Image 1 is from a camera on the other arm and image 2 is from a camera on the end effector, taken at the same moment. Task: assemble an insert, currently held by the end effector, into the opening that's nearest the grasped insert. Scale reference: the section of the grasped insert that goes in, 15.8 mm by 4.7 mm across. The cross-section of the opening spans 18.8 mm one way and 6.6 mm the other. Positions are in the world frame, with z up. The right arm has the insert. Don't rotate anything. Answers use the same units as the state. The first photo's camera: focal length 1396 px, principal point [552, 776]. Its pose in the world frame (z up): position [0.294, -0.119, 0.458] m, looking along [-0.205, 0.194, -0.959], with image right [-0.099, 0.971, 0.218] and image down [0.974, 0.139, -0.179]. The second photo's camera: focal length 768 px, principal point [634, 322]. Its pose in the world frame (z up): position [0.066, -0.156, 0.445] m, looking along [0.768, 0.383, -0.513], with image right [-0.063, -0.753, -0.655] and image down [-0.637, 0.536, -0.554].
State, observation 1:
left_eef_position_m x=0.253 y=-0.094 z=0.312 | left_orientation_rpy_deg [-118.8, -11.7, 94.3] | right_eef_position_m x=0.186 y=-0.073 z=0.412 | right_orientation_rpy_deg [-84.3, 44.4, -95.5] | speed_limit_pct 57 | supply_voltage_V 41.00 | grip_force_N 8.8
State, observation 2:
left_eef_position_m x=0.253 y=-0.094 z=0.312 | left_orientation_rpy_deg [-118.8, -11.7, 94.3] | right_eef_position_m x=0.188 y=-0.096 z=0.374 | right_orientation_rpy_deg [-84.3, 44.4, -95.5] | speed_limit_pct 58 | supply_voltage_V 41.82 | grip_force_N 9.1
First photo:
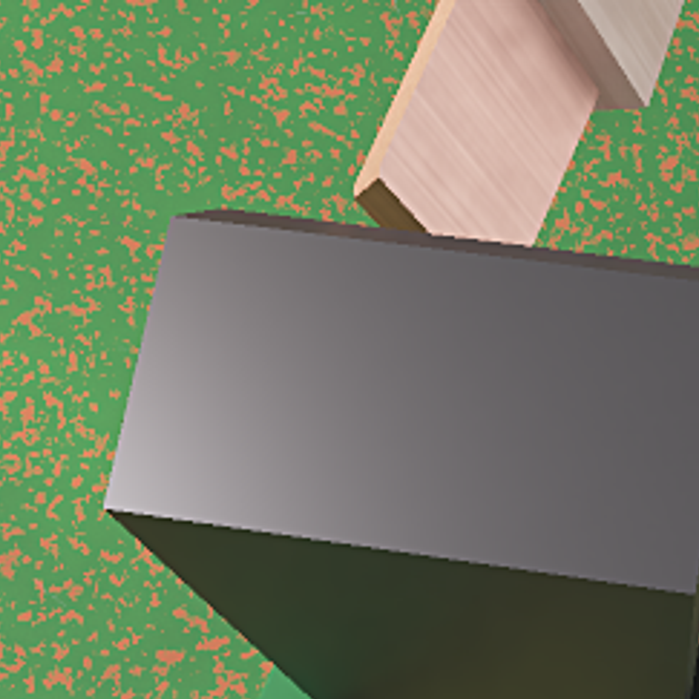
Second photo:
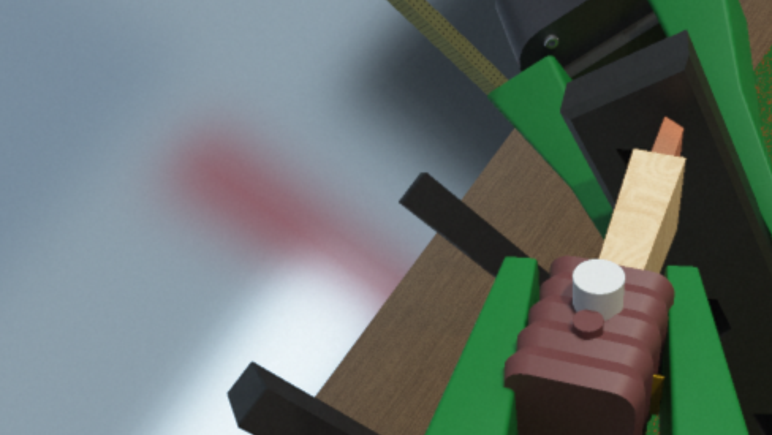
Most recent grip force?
9.1 N

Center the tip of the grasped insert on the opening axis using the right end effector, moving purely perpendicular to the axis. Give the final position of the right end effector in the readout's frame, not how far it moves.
x=0.189 y=-0.083 z=0.370

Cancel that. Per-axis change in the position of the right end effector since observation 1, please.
x=0.002 y=-0.023 z=-0.038

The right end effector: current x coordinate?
0.188
